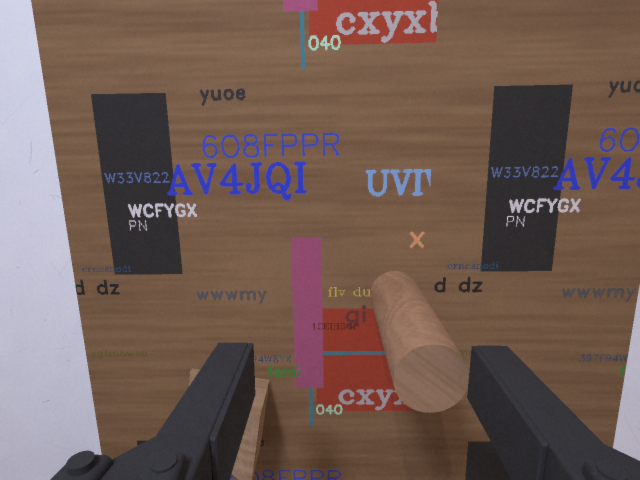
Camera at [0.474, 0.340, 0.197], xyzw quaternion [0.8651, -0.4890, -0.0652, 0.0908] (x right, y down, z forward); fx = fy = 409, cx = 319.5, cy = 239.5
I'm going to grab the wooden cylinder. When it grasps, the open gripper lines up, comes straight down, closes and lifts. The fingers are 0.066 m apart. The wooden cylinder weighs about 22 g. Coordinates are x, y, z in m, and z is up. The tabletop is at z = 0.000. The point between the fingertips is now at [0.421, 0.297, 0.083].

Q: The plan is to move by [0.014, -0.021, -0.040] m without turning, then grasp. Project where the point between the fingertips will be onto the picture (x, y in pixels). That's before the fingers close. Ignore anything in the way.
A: [415, 315]

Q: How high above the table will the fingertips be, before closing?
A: 0.042 m

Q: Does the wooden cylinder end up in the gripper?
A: Yes

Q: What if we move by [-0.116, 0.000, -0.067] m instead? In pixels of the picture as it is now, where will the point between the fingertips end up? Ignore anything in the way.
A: [234, 472]

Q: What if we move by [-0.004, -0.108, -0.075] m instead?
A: [523, 398]
